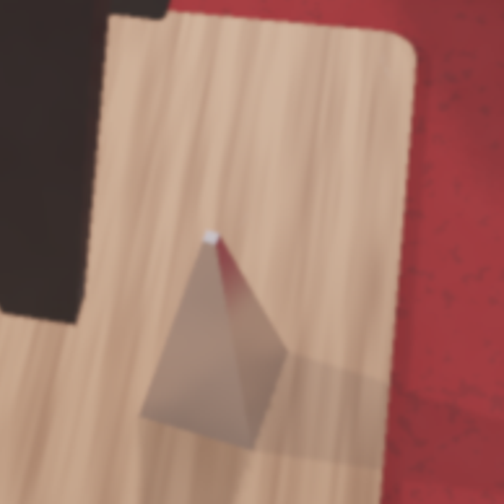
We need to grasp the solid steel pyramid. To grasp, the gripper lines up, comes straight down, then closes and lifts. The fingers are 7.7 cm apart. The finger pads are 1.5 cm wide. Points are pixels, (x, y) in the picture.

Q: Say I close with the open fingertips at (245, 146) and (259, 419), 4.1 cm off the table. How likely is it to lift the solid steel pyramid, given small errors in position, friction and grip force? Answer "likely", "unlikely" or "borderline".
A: borderline
